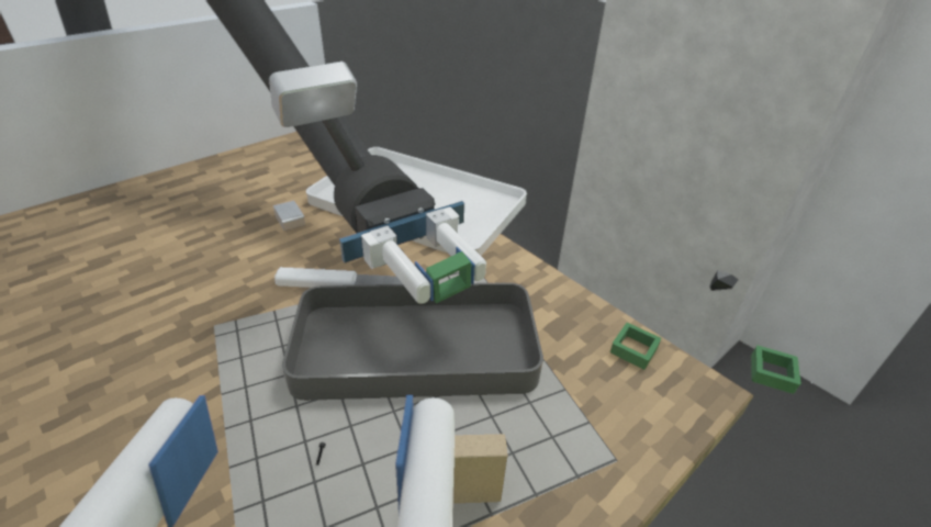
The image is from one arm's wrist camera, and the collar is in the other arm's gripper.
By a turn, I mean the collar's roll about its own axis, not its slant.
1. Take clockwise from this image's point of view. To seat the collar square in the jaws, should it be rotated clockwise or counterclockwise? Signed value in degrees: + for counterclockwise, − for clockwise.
-8.8
